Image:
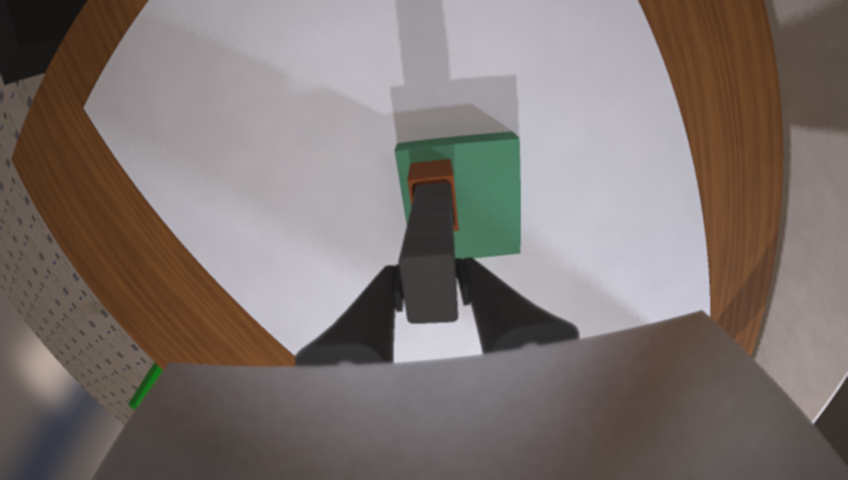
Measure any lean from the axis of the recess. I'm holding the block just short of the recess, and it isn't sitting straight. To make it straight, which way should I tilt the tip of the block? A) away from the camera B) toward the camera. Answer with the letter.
B

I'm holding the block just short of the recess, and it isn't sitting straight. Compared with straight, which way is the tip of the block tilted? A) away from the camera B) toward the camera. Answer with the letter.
A

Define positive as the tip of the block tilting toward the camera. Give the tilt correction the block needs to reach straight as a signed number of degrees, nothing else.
4.1

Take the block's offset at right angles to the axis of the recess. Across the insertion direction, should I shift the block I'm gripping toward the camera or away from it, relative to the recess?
I should shift it away from the camera.

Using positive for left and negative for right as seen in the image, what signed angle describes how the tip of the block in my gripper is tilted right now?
-1.8°

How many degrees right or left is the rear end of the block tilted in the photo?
1.8° left.

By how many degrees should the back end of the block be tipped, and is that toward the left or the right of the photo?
1.8°, toward the right.
